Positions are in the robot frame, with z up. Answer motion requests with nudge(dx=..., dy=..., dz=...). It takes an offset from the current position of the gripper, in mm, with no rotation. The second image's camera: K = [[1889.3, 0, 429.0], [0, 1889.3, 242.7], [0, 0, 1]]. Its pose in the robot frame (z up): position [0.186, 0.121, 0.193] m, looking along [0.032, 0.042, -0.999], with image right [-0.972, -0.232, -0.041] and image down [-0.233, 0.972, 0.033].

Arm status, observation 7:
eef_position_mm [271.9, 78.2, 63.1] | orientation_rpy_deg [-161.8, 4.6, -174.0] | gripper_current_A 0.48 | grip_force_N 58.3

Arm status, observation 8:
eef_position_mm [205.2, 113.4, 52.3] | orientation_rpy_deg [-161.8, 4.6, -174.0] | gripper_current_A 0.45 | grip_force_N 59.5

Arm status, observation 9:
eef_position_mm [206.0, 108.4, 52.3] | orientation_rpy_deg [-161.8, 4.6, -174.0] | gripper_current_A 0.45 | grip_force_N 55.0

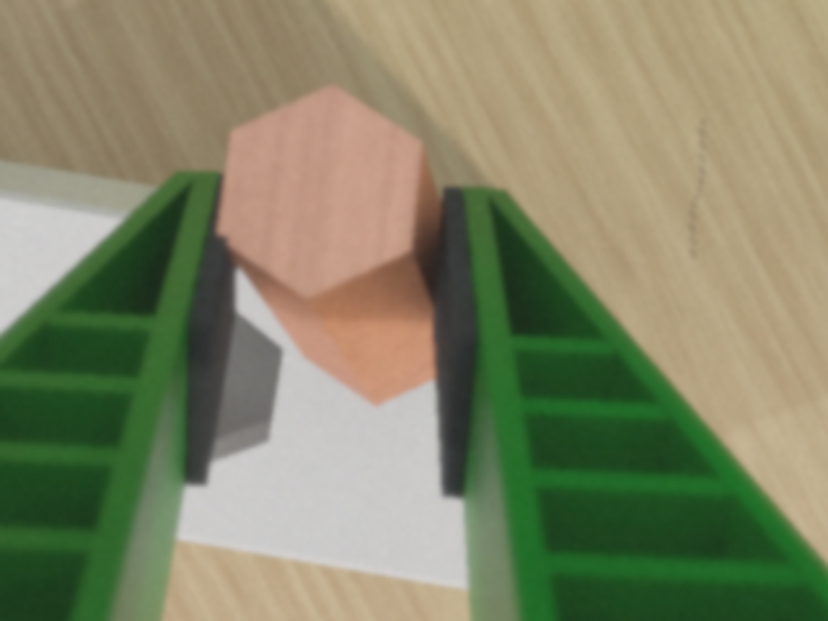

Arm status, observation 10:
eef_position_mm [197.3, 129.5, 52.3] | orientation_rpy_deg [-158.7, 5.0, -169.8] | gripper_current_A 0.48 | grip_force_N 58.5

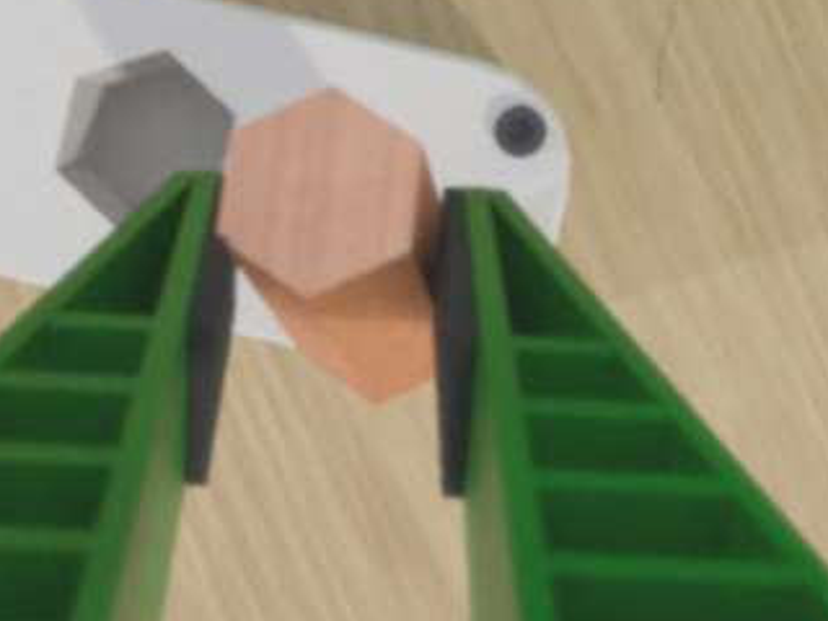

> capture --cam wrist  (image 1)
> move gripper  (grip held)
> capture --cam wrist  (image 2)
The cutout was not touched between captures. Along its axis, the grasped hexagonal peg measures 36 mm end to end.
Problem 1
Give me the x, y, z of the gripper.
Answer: [197.3, 129.5, 52.3]

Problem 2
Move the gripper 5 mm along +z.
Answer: nudge(dx=0.0, dy=0.0, dz=5.0)
